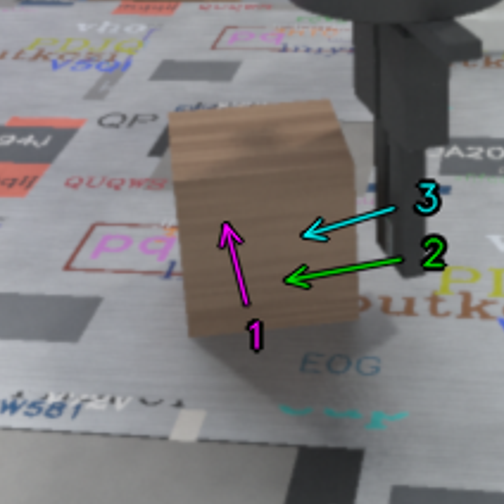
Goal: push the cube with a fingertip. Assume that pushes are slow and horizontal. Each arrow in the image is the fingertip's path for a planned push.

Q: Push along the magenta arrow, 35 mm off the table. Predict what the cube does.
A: It slides, and turns clockwise by about 20° (seen from above).
